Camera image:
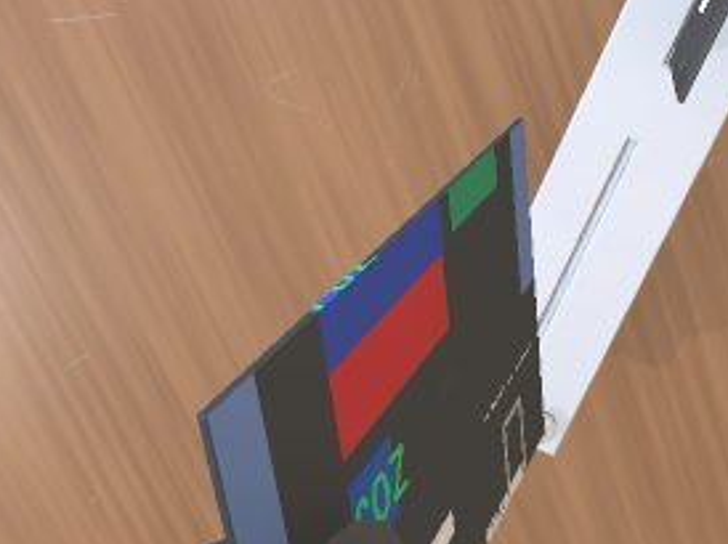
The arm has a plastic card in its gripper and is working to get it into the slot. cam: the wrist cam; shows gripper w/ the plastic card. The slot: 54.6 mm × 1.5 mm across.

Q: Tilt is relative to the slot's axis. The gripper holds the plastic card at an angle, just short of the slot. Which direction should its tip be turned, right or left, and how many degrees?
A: Left, 8 degrees
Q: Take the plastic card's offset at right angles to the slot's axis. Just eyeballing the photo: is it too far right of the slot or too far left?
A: It's too far left.
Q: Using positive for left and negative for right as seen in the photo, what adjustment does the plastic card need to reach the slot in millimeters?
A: -6 mm
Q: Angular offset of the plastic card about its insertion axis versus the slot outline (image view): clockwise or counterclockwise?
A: counterclockwise
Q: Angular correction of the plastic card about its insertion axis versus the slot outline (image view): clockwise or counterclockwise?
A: clockwise
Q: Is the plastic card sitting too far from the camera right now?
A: No
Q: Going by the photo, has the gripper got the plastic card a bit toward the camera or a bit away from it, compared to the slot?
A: A bit toward the camera, 7 mm.
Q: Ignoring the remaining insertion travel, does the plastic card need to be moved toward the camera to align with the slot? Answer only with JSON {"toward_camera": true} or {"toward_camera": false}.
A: {"toward_camera": false}
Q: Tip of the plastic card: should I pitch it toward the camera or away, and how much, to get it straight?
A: Away, 10°
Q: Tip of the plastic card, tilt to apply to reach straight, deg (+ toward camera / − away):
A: -10°
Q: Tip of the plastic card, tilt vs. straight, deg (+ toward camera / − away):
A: 10°
